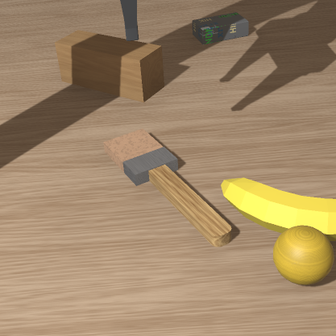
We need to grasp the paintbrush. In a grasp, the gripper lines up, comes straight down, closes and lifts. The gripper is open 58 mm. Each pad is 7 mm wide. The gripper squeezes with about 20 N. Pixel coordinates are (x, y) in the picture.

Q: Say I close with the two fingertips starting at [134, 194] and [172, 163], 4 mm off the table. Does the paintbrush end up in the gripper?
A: No.
